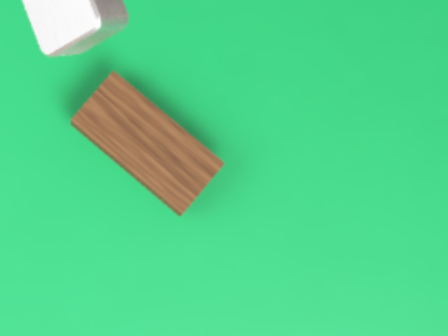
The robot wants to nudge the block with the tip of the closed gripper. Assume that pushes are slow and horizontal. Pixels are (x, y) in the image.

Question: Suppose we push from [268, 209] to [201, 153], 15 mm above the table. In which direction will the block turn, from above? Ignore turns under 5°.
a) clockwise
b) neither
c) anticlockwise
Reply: c
